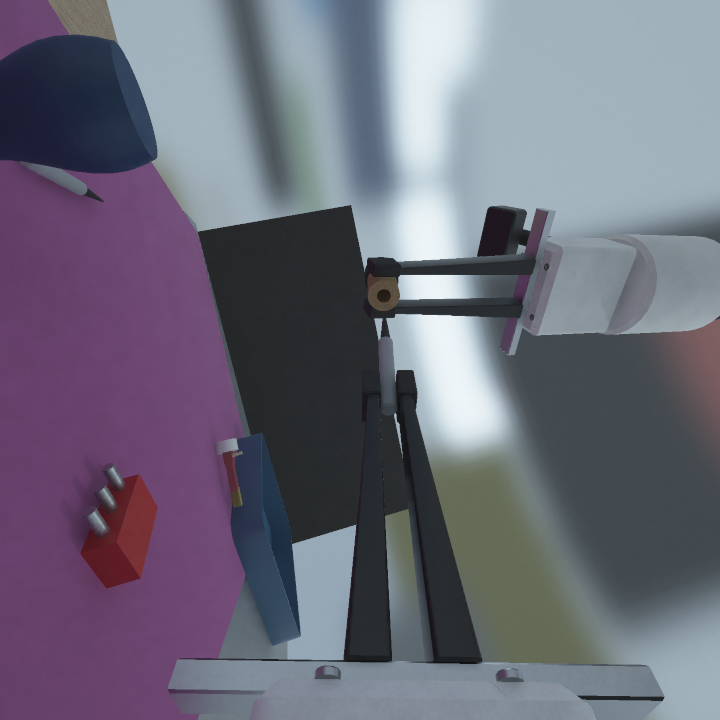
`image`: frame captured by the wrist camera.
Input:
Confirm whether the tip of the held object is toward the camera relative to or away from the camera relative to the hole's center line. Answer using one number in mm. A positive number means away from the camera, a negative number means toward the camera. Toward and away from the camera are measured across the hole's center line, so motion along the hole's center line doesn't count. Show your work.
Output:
Tip at (384, 312), hole at (383, 296)
Gap along the axis ≈ 13.6 mm
Pushed straight in, it lands at (383, 304)
Its miss has a component of 7.8 px away from the camera
Scale that way ≈ 1.64 px/mm
Offset = 7.8 / 1.64 = 4.8 mm
Answer: 4.8
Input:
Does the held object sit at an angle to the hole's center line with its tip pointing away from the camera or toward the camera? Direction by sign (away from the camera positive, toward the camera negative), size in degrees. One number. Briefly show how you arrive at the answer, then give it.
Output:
Tip at (384, 312)
50 mm back along its center line: (386, 369)
If it were straight, that would be at (389, 354)
The difference has a component of 15.5 px away from the camera
At about 1.95 px/mm, that's 15.5 / 1.95 = 7.9 mm
Its rear end leans asin(7.9 / 50) = 9° that way, so its tip points toward the camera
Answer: -9
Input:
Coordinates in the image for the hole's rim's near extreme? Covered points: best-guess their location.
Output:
(382, 289)
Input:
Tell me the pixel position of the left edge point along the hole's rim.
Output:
(376, 297)
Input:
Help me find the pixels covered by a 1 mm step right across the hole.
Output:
1.7
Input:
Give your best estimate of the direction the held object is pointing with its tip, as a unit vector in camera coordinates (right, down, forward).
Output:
[0.02, -0.61, 0.79]
